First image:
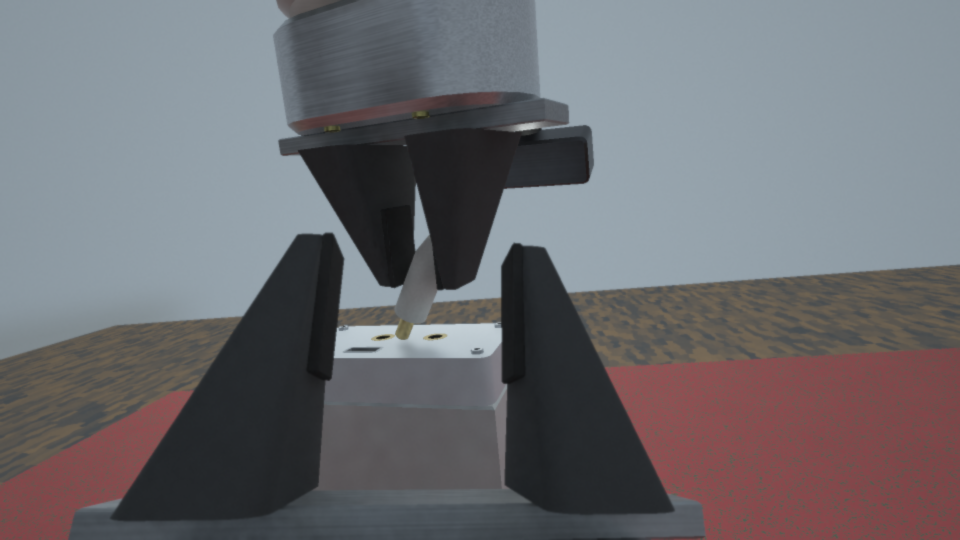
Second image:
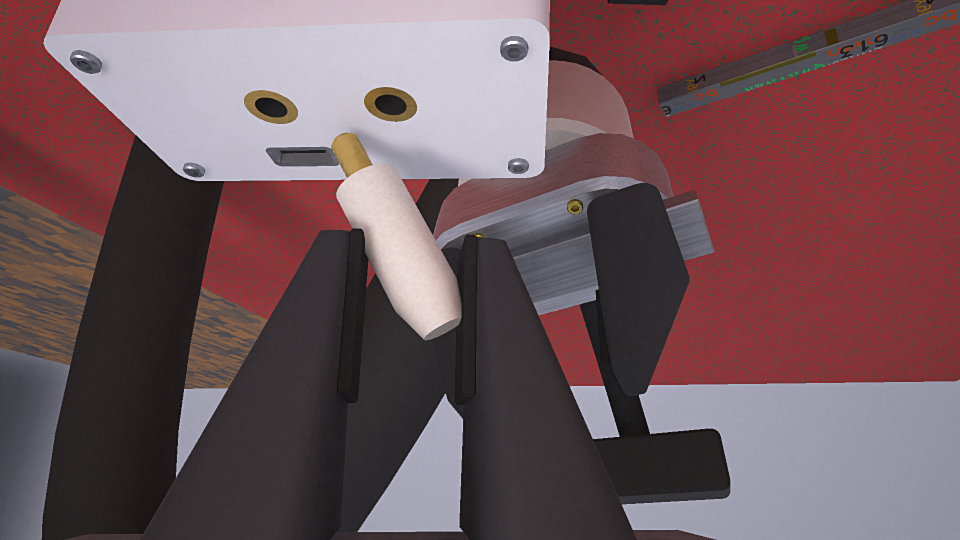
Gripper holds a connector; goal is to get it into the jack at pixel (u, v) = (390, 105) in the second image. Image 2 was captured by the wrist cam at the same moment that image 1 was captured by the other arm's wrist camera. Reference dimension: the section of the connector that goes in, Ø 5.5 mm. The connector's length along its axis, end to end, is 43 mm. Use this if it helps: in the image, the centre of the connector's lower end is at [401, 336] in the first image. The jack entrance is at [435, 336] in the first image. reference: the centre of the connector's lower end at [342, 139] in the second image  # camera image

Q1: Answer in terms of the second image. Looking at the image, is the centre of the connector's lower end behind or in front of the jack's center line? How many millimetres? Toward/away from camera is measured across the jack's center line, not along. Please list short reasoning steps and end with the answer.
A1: The second image: tip at [342, 139], jack at [390, 105]
The first image: tip at [401, 336], jack at [435, 336]
Let g be the gap along the axis, d the offset away from the second image's camera, and s the offset to the right in the second image
s ≈ -7.8 mm
In the second image it looks 7.9 mm out along the axis: 0.79 g + 0.61 d + 0.03 s = 7.9
In the first image it looks 1.5 mm out along the axis: 0.97 g - 0.19 d - 0.17 s = 1.5
Solving: g = 2.2 mm, d = 10.5 mm
=> behind, 10.5 mm
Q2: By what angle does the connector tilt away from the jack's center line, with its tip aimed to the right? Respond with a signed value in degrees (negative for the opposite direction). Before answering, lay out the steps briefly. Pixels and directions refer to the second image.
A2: Tip at [342, 139]
30 mm back along its center line: [412, 268]
If it were straight, that would be at [319, 282]
The difference has a component of 89.6 px to the right
At about 5.73 px/mm, that's 89.6 / 5.73 = 15.6 mm
Its back end leans asin(15.6 / 30) = 31° that way, so its tip points to the left
=> -31
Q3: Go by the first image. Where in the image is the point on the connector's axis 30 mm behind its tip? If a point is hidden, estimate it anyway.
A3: [427, 270]
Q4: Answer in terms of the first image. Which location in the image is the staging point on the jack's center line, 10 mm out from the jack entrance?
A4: [432, 311]
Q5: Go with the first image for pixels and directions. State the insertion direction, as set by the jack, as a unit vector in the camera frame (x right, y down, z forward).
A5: [0.09, 0.99, 0.13]
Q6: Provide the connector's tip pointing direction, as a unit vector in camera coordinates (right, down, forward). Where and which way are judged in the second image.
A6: [-0.48, -0.84, 0.25]
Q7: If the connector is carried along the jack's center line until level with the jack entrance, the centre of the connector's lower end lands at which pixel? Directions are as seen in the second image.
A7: [344, 130]
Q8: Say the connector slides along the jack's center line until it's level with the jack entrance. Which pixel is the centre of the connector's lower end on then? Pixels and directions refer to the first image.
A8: [401, 342]
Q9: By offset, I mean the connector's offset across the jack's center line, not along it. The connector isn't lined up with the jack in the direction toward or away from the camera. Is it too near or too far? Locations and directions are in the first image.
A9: Too near
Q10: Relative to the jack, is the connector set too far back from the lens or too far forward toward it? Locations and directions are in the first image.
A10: Too far forward toward the lens, 1.9 mm.
